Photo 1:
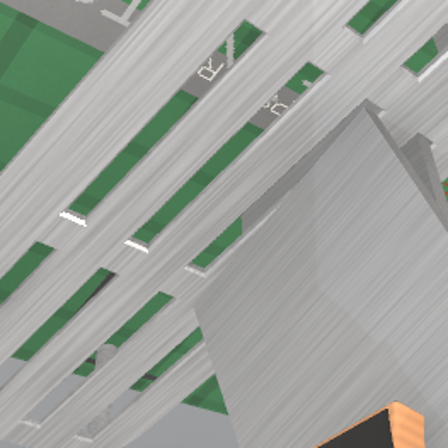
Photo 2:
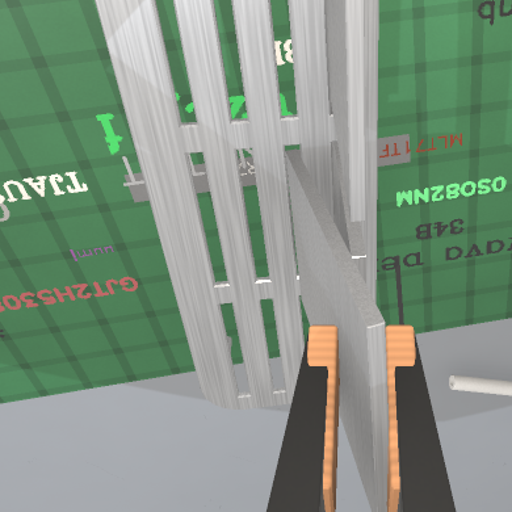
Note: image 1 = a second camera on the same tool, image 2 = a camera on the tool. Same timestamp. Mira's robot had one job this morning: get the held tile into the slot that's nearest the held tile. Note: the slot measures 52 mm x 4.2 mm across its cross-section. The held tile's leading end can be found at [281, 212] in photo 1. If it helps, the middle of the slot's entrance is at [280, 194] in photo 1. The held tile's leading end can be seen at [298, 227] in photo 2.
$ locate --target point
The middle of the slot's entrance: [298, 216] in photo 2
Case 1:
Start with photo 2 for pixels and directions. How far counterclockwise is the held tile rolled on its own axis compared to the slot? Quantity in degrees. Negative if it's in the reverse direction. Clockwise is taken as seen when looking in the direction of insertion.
0
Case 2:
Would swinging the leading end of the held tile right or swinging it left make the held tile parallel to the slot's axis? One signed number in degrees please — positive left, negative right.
-10
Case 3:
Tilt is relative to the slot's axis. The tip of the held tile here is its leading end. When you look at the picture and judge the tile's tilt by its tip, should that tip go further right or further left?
The tip should go further right.
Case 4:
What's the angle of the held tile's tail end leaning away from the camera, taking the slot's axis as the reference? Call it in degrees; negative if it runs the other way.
-10
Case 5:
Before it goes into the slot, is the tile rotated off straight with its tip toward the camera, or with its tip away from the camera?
It's rotated with its tip away from the camera.
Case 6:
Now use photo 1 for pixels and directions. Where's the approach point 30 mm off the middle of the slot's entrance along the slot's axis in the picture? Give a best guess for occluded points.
[292, 325]
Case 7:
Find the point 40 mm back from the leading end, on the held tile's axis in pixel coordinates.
[366, 390]
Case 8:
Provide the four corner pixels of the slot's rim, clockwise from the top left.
[187, 267], [366, 101], [383, 112], [204, 275]
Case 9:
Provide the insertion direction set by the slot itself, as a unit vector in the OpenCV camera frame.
[-0.17, -0.62, 0.76]
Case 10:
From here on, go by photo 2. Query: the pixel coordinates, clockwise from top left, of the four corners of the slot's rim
[284, 146], [299, 145], [310, 276], [297, 277]
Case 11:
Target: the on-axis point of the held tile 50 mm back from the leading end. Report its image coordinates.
[346, 349]
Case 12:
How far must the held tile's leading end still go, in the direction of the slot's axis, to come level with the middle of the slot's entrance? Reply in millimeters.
4.7 mm
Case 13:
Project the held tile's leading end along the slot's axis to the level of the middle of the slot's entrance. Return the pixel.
[298, 216]
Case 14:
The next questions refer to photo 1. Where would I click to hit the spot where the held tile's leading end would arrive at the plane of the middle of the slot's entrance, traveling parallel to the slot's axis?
[279, 193]
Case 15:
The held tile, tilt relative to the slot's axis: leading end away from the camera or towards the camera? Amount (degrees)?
0°
